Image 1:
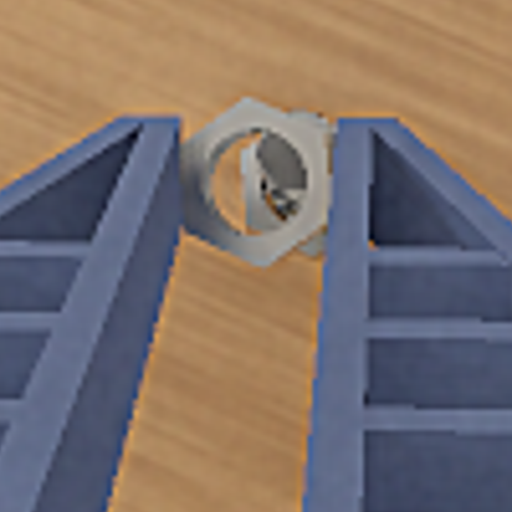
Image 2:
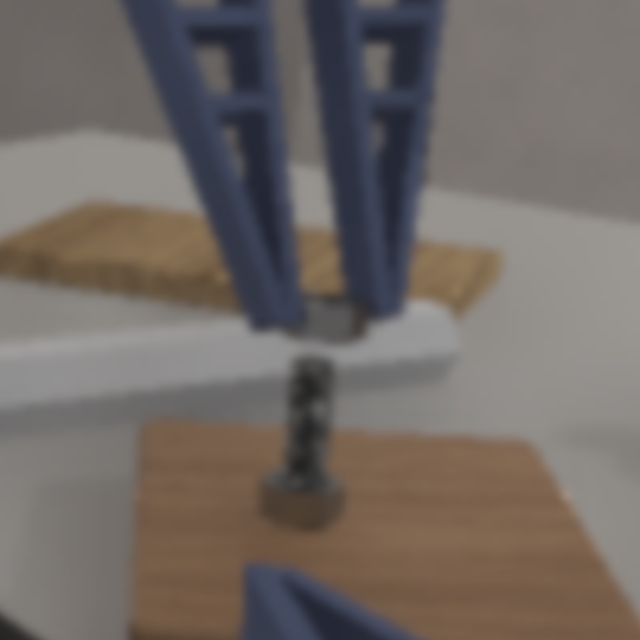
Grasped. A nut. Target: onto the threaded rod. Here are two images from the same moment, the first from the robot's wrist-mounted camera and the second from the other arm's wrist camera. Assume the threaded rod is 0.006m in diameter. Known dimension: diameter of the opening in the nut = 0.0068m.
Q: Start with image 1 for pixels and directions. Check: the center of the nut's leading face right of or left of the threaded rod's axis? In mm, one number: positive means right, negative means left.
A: -2.3
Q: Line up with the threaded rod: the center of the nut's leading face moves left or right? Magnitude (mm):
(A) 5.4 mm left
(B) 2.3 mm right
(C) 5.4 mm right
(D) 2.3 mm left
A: B
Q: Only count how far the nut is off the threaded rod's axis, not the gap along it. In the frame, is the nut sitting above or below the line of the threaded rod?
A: Below
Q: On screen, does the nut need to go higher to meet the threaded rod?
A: Yes
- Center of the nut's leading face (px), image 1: [263, 184]
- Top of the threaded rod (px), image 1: [299, 151]
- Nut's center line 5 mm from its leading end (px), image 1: [254, 182]
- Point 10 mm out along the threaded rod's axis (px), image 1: [294, 129]
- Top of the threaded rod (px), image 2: [314, 361]
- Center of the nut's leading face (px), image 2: [322, 337]
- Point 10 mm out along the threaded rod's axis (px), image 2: [321, 285]
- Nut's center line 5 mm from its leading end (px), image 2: [326, 299]
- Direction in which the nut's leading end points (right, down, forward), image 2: [-0.04, 0.97, 0.23]
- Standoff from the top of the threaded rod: 2.3 mm
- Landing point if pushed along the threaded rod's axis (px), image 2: [321, 354]
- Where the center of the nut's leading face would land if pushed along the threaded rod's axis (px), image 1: [264, 189]
